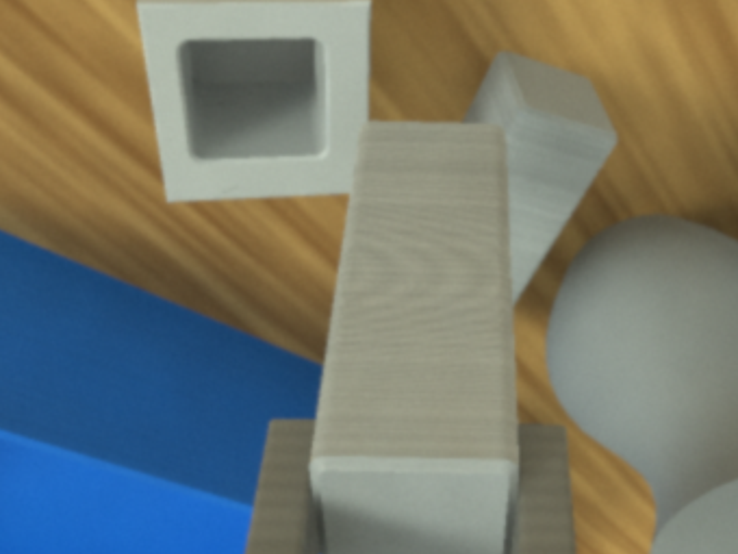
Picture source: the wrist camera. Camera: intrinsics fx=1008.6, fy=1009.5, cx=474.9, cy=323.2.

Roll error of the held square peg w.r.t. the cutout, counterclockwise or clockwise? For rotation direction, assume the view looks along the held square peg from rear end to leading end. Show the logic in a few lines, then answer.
Across its leading end, its midline runs from [369, 177] to [496, 180]
Matched to the cutout, that would run from [369, 174] to [495, 183]
So it's rolled about 3° counterclockwise
Answer: counterclockwise

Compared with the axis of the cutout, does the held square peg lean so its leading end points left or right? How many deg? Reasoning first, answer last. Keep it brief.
Leading end at [432, 179]
50 mm back along its center line: [422, 389]
If it were straight, that would be at [489, 391]
The difference has a component of 66.8 px left
At about 7.07 px/mm, that's 66.8 / 7.07 = 9.4 mm
Its rear end leans asin(9.4 / 50) = 11° that way, so its leading end points right
Answer: 11° right

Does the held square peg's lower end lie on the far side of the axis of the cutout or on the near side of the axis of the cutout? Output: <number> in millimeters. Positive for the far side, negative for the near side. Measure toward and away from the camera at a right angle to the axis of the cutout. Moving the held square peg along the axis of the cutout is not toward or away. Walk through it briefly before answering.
Leading end at [432, 179], cutout at [256, 103]
Gap along the axis ≈ 21.0 mm
Pushed straight in, it lands at [415, 112]
Its miss has a component of 32.5 px to the far side
Scale that way ≈ 4.6 px/mm
Offset = 32.5 / 4.6 = 7.1 mm
Answer: 7.1

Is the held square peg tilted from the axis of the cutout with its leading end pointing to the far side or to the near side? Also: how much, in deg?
2° to the far side

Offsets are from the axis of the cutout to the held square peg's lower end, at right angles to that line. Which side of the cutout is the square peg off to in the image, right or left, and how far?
Right, 28.6 mm
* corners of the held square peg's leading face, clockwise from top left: [366, 122], [499, 126], [493, 230], [372, 227]
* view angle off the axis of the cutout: 33°
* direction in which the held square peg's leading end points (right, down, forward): [0.00, -0.69, 0.72]
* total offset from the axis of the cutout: 29.5 mm
